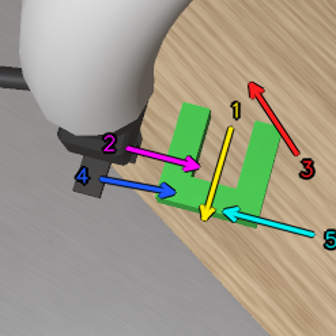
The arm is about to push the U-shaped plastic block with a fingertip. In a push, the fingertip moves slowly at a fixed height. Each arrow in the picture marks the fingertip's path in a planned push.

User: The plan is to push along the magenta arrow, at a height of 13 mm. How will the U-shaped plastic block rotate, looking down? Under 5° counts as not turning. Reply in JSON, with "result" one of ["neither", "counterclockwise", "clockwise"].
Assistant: {"result": "neither"}
